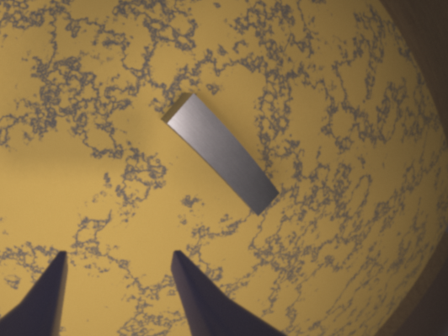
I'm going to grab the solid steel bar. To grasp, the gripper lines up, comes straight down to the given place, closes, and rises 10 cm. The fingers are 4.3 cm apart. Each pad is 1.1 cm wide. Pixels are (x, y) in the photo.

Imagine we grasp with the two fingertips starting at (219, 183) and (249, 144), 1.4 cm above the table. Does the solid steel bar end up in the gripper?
Yes
